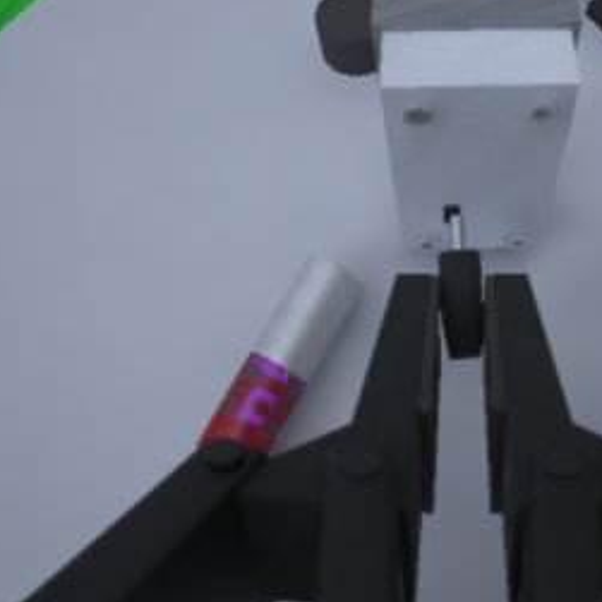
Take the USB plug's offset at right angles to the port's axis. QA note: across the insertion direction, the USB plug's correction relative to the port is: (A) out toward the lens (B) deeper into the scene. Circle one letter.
B
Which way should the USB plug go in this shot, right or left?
It should go left.
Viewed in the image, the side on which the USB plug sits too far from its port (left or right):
Right
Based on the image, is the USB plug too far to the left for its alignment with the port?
No
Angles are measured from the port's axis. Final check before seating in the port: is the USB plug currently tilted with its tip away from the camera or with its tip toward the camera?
It is tilted with its tip 10° toward the camera.
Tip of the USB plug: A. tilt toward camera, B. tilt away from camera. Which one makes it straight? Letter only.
B
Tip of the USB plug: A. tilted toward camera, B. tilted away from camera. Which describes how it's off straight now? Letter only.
A
